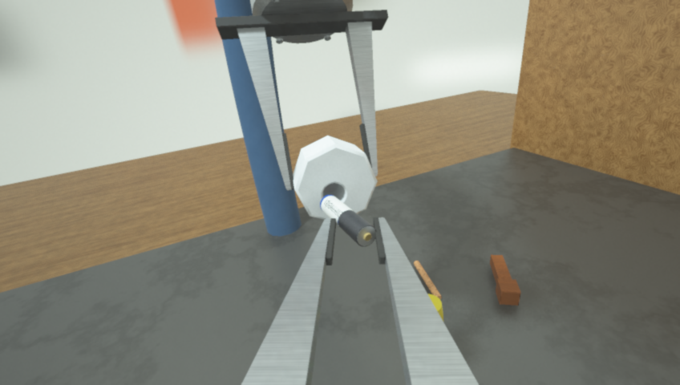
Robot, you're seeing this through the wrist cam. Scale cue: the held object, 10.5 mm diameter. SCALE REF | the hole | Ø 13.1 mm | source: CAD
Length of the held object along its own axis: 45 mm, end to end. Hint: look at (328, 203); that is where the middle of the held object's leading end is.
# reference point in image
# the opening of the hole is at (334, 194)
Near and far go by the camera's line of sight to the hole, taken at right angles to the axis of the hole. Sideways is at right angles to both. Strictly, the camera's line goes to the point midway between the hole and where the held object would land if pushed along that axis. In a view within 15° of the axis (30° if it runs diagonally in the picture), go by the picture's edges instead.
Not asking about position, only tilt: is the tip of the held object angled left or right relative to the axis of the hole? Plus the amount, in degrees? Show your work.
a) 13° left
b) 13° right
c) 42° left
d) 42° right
Tip at (328, 203)
30 mm back along its center line: (352, 223)
If it were straight, that would be at (338, 227)
The difference has a component of 14.2 px right
At about 2.11 px/mm, that's 14.2 / 2.11 = 6.7 mm
Its tail end leans asin(6.7 / 30) = 13° that way, so its tip points left
Answer: a
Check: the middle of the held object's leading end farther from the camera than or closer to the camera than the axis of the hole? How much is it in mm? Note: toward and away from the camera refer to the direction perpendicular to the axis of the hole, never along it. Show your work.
Tip at (328, 203), hole at (334, 194)
Gap along the axis ≈ 2.3 mm
Pushed straight in, it lands at (327, 201)
Its miss has a component of 3.9 px farther from the camera
Scale that way ≈ 1.61 px/mm
Offset = 3.9 / 1.61 = 2.4 mm
Answer: 2.4 mm farther
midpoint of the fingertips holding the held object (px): (354, 221)
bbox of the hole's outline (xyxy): [322, 183, 345, 205]
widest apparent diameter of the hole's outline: 23 px
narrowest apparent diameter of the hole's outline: 21 px
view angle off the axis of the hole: 23°
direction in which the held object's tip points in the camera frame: [-0.44, -0.30, 0.85]
